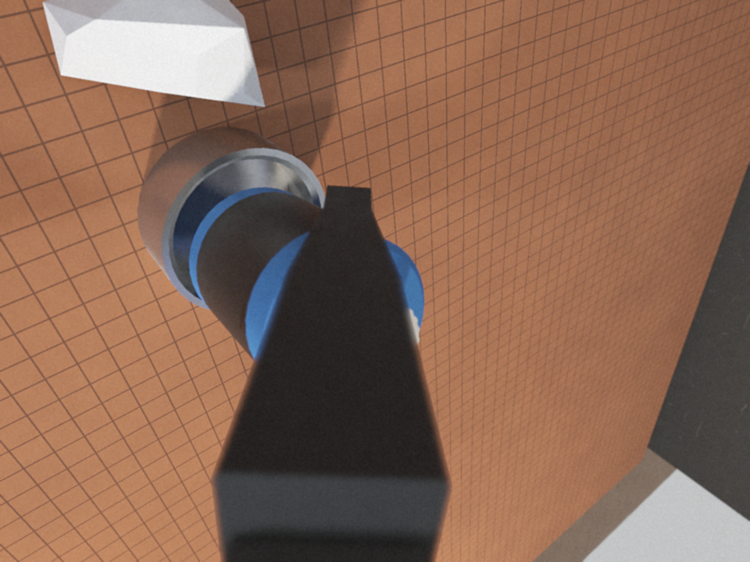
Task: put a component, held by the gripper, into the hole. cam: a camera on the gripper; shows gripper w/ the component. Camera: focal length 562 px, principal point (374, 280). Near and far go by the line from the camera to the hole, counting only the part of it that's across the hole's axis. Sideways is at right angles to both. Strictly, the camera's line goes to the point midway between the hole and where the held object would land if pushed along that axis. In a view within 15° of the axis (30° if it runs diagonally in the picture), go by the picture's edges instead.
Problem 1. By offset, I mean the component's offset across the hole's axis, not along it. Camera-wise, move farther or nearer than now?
Nearer

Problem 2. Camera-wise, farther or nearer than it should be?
Farther

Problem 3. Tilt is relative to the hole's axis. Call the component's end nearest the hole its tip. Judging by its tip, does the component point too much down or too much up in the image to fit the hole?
down

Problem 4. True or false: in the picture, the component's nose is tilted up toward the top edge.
False

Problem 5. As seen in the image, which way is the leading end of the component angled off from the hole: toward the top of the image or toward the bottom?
bottom

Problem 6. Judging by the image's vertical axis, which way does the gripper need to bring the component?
Up

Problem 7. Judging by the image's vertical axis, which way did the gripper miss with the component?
Down

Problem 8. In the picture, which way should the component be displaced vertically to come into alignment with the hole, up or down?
Up

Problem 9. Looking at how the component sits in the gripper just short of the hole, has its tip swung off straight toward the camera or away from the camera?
Its tip has swung 10° away from the camera.

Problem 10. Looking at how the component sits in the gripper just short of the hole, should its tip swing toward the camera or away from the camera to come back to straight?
Its tip should swing 10° toward the camera.

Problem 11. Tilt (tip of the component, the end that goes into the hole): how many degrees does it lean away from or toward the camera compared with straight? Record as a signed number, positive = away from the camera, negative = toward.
10°
